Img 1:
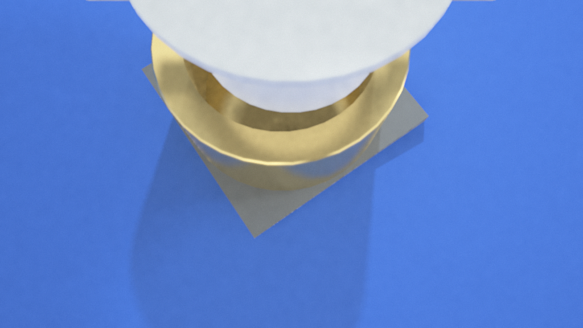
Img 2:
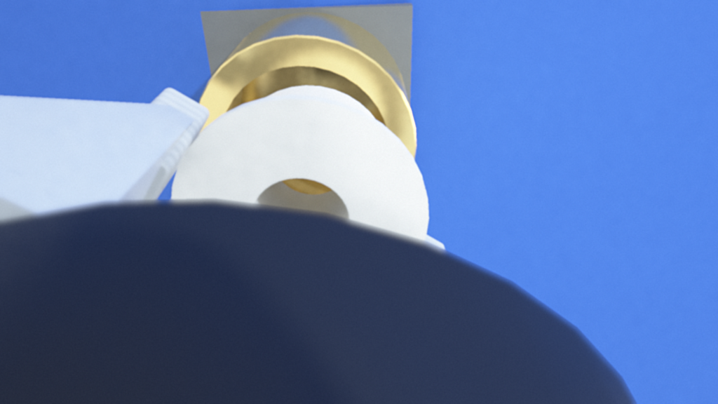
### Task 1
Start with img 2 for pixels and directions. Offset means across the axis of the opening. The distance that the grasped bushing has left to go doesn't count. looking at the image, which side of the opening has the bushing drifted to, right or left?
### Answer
right
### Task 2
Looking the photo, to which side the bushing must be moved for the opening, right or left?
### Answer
Left
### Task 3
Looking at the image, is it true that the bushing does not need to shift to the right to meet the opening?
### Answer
Yes
